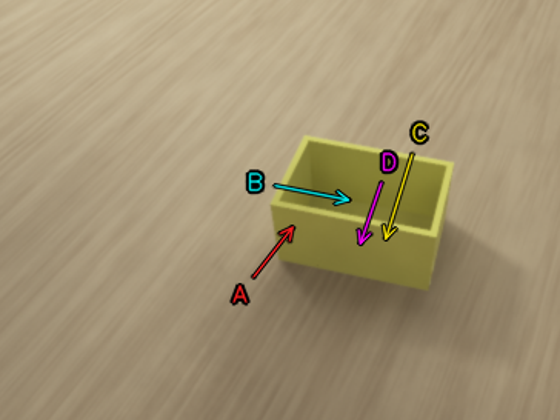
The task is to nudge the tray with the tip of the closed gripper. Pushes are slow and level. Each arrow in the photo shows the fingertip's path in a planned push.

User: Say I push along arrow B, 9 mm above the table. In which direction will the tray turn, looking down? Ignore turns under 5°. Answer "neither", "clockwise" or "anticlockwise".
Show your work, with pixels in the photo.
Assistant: The push goes from (274, 185) to (348, 199).
In the photo, it goes mostly right.
The center of mass is at (365, 216). Projected to the push's height, it's at (365, 229).
The push's line passes above the center of mass.
Pushing right, above the center of mass, turns it clockwise.
Answer: clockwise
